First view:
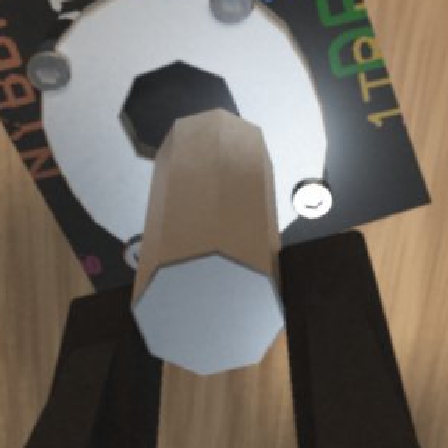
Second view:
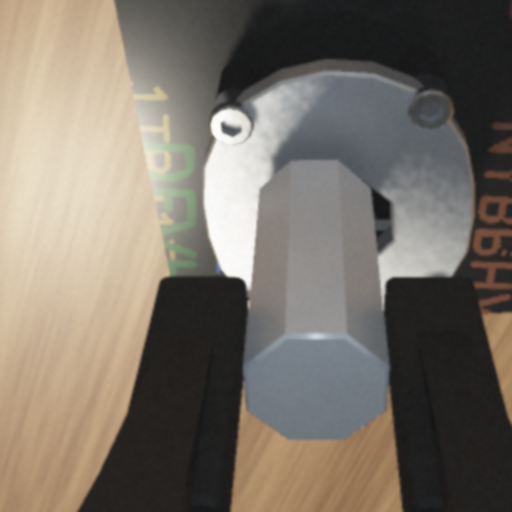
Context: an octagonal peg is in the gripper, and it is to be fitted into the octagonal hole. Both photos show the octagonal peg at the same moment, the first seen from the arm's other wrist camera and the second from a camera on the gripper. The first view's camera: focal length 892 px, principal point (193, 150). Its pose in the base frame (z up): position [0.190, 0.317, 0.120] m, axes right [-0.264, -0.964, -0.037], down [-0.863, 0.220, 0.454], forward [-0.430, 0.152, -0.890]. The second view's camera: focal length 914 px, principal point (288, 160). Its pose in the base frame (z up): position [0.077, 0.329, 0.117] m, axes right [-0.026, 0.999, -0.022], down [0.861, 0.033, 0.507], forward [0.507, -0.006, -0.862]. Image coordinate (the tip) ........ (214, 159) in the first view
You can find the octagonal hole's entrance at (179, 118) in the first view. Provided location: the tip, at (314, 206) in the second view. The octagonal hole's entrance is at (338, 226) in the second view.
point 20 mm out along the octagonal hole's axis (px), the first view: (170, 196)
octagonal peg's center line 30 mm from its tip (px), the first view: (209, 303)
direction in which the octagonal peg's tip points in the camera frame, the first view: [0.04, -0.45, 0.89]
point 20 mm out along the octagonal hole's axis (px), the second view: (342, 327)
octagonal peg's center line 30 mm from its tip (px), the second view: (316, 375)
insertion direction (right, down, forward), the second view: [0.02, -0.51, 0.86]
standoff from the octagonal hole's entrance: 3.3 mm
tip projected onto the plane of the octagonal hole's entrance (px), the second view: (314, 191)
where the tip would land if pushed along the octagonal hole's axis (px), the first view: (215, 147)
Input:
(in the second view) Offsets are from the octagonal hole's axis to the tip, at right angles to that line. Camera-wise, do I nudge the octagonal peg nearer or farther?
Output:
farther
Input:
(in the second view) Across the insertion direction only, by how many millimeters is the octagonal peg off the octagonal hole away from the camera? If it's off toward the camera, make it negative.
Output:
-5.5 mm
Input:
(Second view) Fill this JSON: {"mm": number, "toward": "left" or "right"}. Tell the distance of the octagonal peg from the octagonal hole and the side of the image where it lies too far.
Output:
{"mm": 2.9, "toward": "left"}
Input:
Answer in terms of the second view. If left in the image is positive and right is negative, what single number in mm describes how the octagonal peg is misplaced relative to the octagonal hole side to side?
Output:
+2.9 mm
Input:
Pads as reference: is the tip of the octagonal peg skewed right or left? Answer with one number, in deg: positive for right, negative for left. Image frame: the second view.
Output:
0
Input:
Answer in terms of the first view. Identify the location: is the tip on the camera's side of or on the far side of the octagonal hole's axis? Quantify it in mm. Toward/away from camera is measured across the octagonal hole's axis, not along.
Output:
far side, 3.9 mm
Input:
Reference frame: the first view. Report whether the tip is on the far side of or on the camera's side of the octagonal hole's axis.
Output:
far side
